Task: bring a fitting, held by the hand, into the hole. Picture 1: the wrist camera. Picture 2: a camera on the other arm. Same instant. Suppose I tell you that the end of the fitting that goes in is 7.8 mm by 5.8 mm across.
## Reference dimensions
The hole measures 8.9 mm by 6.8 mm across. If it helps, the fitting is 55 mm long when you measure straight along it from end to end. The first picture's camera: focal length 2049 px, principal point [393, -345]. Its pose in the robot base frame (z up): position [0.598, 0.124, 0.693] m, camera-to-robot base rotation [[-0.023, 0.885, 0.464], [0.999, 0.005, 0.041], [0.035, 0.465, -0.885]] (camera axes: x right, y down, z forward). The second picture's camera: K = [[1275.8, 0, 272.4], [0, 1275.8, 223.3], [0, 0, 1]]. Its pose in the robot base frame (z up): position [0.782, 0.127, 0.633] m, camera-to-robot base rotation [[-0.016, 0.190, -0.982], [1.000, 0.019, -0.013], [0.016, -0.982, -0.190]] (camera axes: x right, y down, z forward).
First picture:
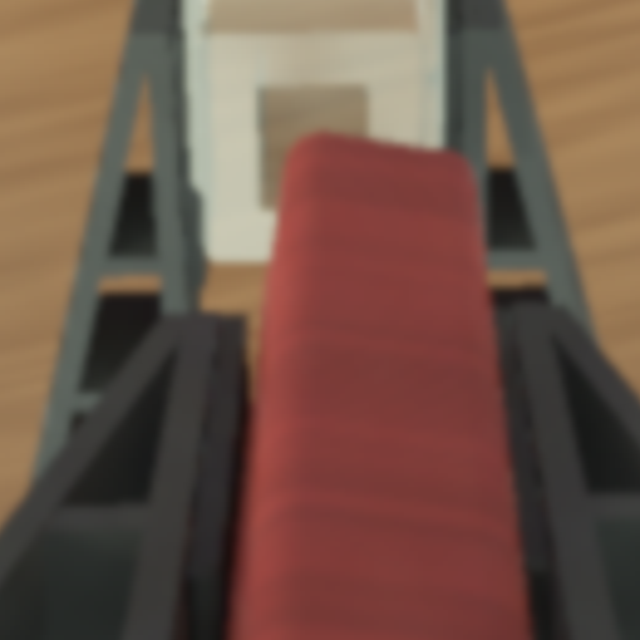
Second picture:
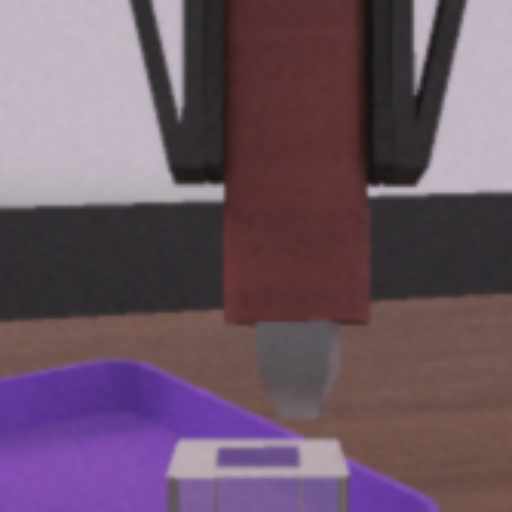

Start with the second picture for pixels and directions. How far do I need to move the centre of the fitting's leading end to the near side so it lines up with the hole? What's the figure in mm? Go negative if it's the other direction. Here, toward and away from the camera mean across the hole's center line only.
-0.3
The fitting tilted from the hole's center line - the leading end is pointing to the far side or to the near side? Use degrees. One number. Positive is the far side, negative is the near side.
-7
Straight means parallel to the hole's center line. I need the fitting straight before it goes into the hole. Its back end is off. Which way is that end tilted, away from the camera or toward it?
Away from the camera.
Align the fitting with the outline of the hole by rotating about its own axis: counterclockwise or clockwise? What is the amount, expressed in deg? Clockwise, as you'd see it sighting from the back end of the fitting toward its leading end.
counterclockwise, 10°
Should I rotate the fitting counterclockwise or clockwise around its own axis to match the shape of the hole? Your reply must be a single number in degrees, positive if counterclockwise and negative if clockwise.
10
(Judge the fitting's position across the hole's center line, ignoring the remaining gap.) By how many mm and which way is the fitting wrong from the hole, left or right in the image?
3.4 mm right
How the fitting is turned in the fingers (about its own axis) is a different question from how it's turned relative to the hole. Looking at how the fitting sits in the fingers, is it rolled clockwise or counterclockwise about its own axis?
clockwise
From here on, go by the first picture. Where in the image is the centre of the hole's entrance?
[313, 148]
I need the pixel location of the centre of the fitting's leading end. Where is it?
[369, 181]
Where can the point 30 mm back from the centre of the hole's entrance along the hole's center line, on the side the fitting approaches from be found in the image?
[300, 479]
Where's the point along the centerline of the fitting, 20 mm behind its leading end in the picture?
[369, 351]
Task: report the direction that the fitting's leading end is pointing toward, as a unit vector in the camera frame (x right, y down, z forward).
[-0.01, -0.18, 0.98]
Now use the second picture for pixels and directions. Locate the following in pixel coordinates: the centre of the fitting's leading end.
[300, 417]
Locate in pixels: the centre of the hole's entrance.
[258, 456]
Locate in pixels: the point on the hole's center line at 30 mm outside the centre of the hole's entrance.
[257, 86]
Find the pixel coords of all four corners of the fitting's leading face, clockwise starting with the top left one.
[280, 418], [287, 416], [320, 416], [314, 418]
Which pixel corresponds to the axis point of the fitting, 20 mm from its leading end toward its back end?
[298, 172]
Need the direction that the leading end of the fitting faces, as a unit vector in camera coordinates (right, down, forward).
[0.01, 0.99, -0.11]
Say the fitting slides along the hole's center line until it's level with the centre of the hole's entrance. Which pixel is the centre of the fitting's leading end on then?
[300, 457]
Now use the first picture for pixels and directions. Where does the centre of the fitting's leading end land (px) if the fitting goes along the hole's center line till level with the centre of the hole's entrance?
[369, 152]
